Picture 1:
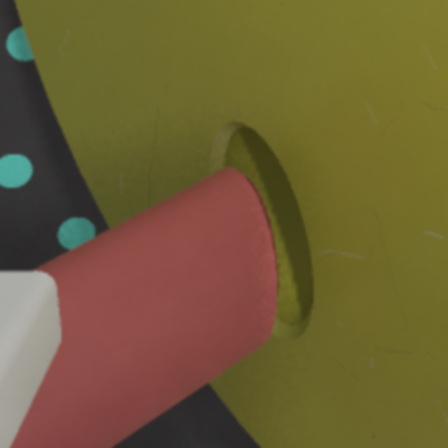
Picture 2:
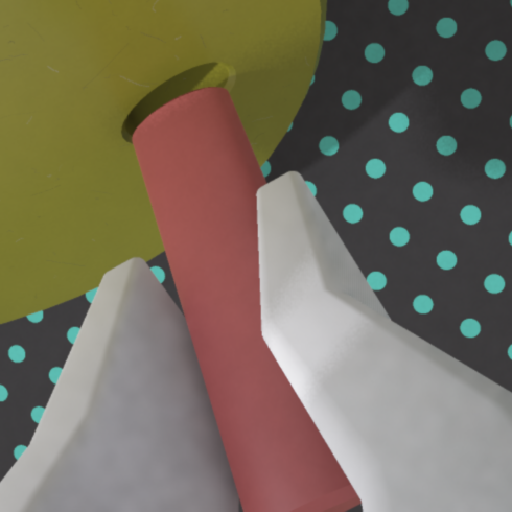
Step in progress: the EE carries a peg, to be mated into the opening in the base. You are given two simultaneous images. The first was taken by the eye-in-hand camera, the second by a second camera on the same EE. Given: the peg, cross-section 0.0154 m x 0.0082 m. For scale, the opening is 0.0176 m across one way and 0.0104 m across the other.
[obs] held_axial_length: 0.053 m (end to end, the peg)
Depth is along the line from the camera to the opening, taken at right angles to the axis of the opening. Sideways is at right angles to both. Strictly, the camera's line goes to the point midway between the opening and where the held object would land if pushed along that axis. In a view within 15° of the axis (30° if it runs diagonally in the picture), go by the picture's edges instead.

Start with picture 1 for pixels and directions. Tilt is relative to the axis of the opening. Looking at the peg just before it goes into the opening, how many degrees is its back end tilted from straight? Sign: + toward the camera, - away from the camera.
+4°
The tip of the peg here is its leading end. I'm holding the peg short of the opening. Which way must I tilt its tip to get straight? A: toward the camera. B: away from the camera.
A
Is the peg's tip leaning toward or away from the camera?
It's leaning away from the camera.
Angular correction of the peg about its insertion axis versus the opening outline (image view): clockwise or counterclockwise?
counterclockwise
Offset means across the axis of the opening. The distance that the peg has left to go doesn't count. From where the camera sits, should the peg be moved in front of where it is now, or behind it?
behind
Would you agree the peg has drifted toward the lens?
Yes
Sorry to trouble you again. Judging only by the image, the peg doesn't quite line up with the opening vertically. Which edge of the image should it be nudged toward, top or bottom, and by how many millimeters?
Top, 1.0 mm
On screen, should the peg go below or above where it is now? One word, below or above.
above
